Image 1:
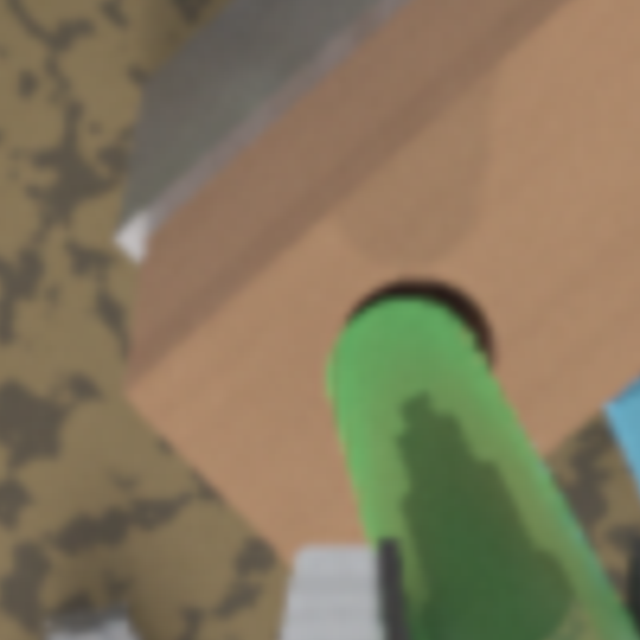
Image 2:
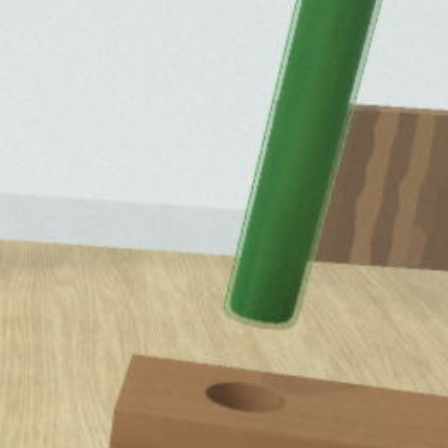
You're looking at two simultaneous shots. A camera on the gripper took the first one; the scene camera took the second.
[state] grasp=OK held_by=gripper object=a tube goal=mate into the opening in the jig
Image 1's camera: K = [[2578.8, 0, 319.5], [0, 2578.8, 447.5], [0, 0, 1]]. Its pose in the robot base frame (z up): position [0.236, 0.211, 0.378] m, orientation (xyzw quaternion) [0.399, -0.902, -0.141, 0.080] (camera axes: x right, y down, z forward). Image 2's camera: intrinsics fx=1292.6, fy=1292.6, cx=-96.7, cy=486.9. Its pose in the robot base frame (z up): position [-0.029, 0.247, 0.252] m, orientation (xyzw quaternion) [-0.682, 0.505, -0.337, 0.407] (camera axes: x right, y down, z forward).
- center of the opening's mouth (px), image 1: [416, 354]
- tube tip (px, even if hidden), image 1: [403, 374]
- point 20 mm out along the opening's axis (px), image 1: [434, 429]
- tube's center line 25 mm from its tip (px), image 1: [436, 456]
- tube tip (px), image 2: [258, 318]
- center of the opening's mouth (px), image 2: [245, 397]
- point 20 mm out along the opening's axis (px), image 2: [265, 281]
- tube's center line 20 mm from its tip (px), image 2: [288, 198]
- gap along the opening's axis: 12.9 mm
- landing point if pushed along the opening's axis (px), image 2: [245, 391]
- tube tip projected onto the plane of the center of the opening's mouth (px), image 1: [394, 329]

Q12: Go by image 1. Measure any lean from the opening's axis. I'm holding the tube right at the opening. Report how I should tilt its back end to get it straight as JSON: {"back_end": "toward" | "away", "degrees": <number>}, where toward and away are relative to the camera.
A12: {"back_end": "away", "degrees": 3.6}

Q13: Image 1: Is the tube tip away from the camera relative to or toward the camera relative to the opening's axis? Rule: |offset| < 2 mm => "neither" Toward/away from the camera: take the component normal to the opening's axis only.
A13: toward

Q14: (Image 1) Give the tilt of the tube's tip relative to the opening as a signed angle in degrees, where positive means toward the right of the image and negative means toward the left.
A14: -2.5°

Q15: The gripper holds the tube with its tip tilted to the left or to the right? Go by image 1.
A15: The tip is tilted to the left.
